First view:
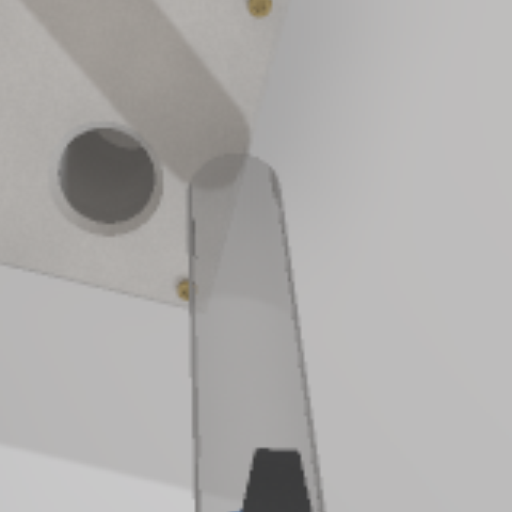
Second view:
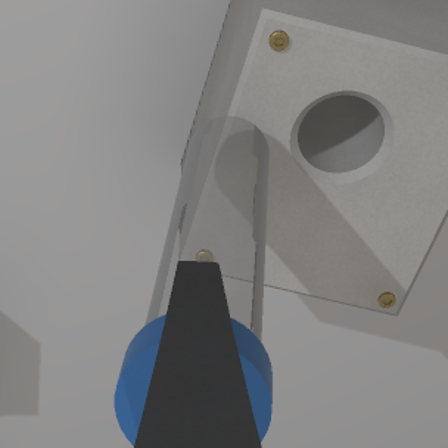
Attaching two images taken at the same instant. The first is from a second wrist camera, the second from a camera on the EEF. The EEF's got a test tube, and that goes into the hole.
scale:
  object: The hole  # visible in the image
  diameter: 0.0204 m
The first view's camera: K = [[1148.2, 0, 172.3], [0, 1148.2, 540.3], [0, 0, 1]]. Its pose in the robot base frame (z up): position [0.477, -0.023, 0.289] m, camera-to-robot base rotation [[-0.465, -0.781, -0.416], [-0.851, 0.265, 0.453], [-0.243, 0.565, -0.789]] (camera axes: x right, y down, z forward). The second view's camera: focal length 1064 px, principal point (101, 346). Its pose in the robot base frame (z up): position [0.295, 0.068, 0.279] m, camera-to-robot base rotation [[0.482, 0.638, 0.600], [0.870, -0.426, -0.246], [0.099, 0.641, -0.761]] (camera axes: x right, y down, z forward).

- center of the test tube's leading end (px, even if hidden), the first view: (233, 194)
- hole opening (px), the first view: (105, 180)
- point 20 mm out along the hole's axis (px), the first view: (93, 217)
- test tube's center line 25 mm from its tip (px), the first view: (239, 263)
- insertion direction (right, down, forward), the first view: [0.07, -0.61, 0.79]
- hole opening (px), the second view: (341, 138)
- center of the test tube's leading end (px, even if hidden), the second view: (228, 154)
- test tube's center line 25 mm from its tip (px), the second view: (222, 193)
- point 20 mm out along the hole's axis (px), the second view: (351, 180)
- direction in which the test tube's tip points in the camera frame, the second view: [0.15, -0.49, 0.86]
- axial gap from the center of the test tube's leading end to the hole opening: 8.2 mm
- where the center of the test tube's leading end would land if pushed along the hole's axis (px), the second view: (227, 138)
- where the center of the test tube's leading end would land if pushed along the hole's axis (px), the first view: (234, 179)
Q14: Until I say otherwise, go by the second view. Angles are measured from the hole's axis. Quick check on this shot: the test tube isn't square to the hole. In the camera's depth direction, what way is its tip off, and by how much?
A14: Away from the camera, 9°
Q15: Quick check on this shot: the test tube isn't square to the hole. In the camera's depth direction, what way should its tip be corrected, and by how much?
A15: Toward the camera, 9°
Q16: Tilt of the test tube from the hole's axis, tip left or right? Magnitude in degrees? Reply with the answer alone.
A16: right, 3 deg
